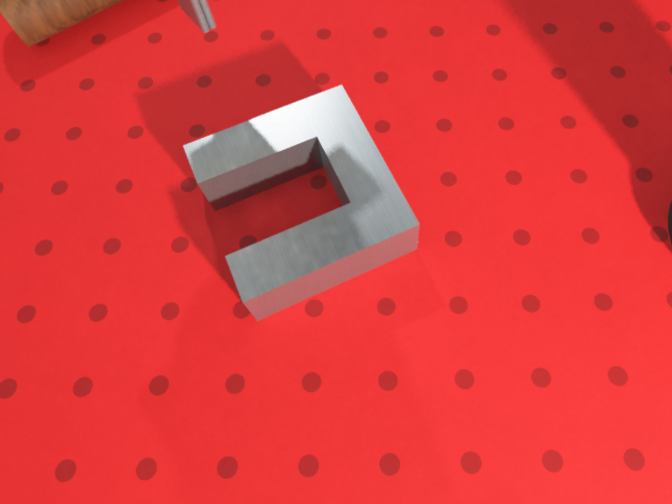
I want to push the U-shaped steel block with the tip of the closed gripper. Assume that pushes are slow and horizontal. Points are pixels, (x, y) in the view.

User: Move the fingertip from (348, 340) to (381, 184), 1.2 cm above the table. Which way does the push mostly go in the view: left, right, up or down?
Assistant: up

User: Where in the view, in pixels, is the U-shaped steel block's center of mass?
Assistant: (312, 193)

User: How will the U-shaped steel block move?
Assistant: It slides, and turns counterclockwise by about 30° (seen from above).
